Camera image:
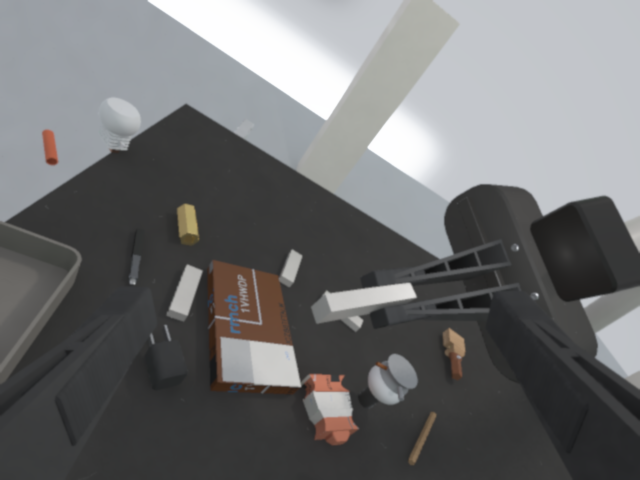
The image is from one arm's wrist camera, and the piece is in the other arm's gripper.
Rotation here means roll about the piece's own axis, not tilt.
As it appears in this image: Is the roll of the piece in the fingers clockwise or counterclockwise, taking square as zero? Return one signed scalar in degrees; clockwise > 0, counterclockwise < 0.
-10.1

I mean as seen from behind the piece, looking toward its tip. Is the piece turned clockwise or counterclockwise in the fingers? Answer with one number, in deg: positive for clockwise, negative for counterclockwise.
10.1

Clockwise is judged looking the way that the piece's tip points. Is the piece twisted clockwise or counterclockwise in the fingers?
clockwise

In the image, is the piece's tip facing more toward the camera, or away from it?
toward
